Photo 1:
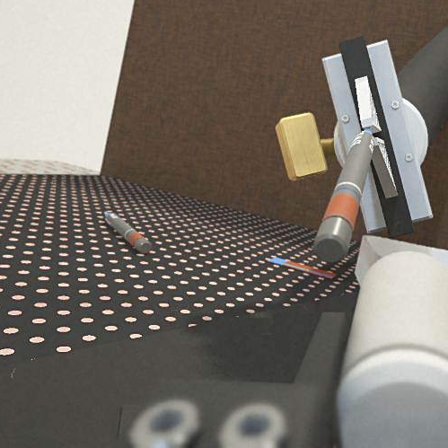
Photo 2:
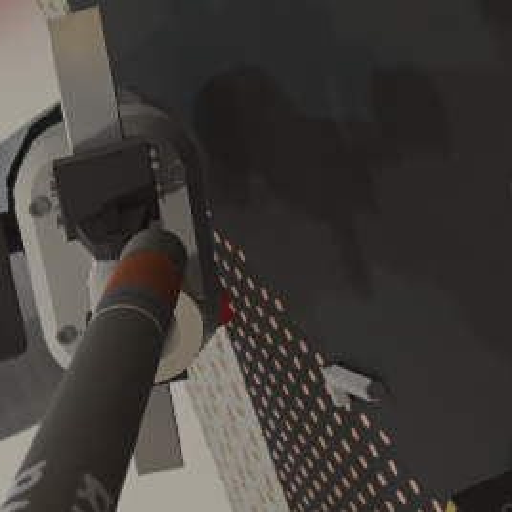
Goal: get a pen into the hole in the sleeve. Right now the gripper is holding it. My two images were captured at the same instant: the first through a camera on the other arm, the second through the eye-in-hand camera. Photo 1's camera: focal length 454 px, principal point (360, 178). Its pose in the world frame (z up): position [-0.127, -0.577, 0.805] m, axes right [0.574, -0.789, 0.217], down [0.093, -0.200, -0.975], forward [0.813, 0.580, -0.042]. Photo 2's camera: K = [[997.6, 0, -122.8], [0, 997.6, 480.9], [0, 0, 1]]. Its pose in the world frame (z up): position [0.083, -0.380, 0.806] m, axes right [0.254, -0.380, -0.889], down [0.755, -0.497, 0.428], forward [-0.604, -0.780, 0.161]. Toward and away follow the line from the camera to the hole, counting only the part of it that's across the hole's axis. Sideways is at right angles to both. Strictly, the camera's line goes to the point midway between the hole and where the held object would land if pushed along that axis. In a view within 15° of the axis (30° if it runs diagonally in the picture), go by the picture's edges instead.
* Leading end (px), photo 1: (329, 250)
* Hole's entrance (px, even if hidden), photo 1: (408, 296)
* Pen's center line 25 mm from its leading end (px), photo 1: (342, 209)
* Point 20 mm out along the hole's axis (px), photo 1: (408, 259)
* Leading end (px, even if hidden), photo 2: (155, 258)
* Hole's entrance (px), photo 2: (148, 334)
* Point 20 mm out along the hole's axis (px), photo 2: (157, 370)
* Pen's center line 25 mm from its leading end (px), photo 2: (133, 314)
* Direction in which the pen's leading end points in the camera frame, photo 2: [0.34, -0.48, 0.81]
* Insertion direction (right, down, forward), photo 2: [0.16, -0.45, 0.88]
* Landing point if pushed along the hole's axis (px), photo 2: (142, 217)
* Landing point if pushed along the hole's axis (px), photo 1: (306, 301)
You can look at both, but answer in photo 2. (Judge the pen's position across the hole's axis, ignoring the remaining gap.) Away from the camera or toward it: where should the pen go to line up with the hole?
Away from it
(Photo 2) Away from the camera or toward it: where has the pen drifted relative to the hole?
Toward it
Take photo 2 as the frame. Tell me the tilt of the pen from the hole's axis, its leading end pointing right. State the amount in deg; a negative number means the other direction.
11
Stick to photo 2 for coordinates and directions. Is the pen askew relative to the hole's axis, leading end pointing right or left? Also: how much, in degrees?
11° right
